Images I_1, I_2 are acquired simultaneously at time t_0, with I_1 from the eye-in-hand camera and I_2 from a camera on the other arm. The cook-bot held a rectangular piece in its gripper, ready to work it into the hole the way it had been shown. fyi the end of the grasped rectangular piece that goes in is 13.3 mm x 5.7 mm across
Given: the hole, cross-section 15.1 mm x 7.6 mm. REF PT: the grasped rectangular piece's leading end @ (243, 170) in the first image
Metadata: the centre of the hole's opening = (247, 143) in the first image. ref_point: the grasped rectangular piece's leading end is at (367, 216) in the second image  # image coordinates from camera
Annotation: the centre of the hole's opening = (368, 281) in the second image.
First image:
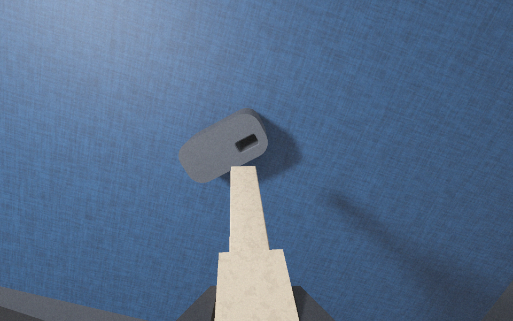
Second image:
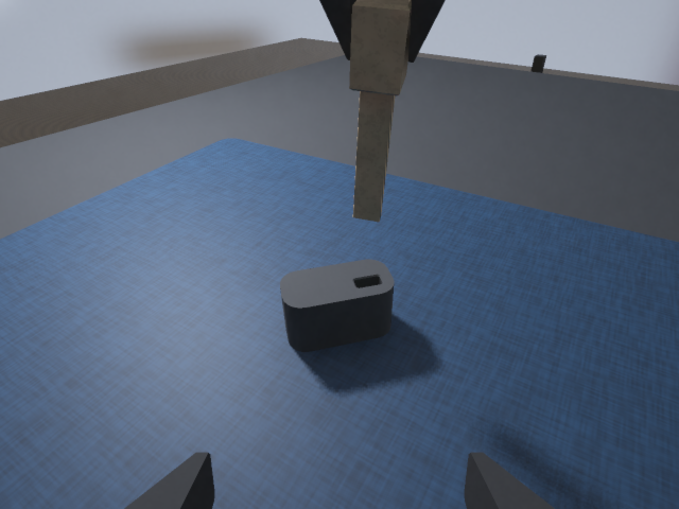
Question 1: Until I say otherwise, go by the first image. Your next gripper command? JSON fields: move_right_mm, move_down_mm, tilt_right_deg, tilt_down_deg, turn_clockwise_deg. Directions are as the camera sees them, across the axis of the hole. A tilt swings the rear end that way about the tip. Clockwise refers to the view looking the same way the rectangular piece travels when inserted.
{"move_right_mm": 0.7, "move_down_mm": -3.9, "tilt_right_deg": -4, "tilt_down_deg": -8, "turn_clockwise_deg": -28}
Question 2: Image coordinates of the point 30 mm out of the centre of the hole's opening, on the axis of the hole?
(245, 156)
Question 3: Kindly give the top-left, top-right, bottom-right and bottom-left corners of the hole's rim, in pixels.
(234, 143), (254, 133), (259, 143), (240, 153)
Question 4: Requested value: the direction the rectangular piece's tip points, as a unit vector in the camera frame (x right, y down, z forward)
[-0.08, -0.44, 0.89]
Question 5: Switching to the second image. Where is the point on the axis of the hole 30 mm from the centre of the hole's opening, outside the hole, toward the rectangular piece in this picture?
(369, 236)
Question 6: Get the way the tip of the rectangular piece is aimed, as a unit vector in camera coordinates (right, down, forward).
[-0.02, 0.71, 0.71]
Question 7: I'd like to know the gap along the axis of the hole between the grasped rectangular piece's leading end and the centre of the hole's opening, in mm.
44.3
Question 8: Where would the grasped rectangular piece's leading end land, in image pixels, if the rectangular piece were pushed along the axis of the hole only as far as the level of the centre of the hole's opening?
(365, 285)
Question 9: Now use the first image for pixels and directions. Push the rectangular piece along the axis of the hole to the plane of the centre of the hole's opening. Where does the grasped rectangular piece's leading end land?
(246, 148)
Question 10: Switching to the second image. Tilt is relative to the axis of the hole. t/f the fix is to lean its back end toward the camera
false
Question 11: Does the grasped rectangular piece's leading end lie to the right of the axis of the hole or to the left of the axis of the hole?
left
